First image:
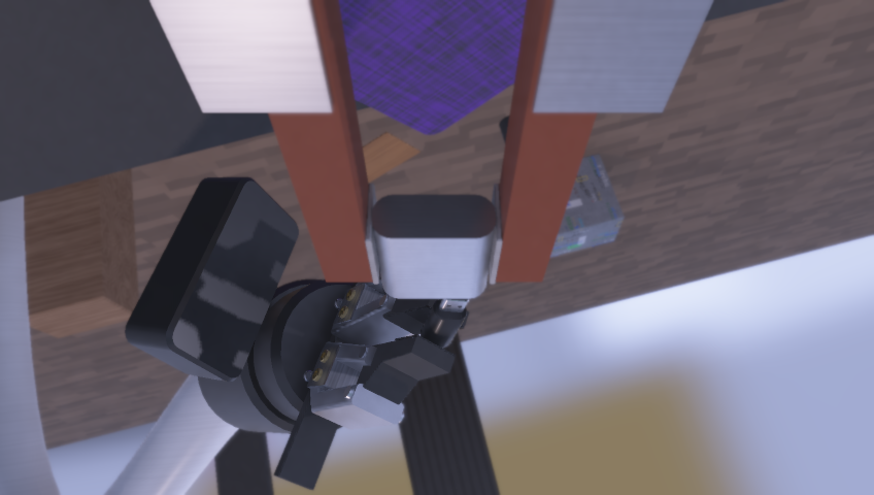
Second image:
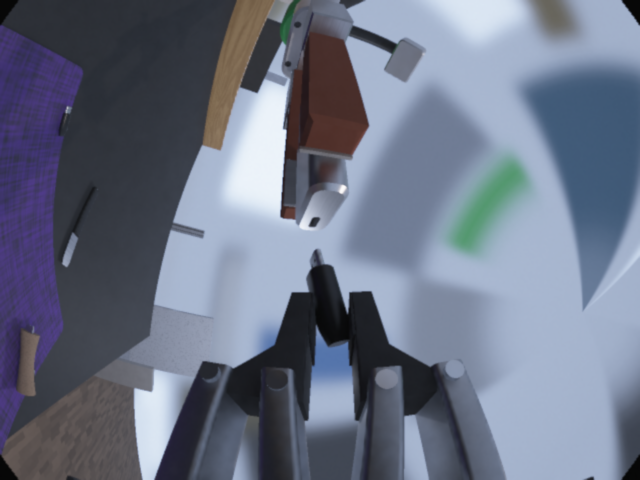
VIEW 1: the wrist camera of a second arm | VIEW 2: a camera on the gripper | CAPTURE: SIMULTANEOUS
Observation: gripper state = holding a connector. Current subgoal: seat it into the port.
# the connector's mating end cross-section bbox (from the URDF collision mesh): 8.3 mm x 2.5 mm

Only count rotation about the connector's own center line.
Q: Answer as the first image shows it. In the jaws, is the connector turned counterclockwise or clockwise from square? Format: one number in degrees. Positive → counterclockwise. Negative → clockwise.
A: 20
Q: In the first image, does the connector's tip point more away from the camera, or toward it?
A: Toward
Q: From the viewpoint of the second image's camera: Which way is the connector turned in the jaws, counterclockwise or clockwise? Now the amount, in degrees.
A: Clockwise, 20°
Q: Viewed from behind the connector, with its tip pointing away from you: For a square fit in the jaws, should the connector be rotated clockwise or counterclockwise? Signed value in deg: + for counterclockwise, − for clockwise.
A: 20
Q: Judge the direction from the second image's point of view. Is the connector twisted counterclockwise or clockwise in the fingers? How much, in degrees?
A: Clockwise, 20°
